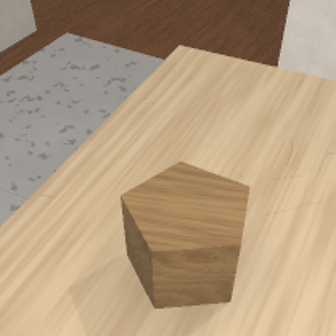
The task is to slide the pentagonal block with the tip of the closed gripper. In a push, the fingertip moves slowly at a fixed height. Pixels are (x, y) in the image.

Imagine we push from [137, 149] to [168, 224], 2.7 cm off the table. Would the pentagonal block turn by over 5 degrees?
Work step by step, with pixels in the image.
In the image, it goes mostly down.
The center of mass is at [187, 237]. Projected to the push's height, it's at [187, 225].
The push's line passes left of the center of mass.
Pushing down, left of the center of mass, turns it counterclockwise.
Answer: Yes
